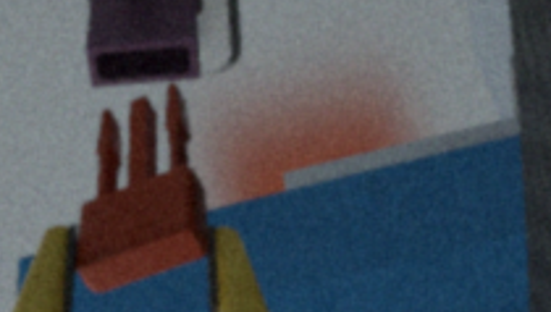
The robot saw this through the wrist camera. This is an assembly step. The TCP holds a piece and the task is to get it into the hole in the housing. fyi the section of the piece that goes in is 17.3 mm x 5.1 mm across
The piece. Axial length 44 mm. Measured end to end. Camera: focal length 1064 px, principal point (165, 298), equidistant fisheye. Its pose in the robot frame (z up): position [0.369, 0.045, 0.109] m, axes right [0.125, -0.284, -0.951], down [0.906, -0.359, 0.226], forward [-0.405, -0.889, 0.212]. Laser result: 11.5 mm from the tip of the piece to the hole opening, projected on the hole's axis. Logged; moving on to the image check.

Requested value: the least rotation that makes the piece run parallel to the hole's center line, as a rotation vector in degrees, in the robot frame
[0, 0, 0]
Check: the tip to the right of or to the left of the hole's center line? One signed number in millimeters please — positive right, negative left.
0.2
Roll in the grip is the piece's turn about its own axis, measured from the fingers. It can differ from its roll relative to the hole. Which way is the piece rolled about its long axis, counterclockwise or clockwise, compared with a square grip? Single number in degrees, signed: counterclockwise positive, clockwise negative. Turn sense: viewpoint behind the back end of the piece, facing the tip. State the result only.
27
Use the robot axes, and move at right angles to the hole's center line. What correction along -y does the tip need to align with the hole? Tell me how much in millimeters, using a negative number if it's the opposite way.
-2.3
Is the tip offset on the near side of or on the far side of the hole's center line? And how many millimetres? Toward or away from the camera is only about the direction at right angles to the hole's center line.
2.6 mm to the far side
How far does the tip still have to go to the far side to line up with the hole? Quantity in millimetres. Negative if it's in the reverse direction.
-2.6
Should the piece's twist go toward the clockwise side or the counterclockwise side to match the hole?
clockwise
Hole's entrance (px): (143, 63)
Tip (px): (143, 106)
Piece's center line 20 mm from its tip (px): (142, 169)
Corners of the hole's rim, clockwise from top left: (94, 53), (189, 45), (192, 73), (98, 81)
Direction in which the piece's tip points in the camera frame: [-0.01, -0.70, 0.72]
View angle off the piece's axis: 34°
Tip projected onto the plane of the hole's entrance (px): (144, 74)
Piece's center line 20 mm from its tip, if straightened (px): (142, 169)
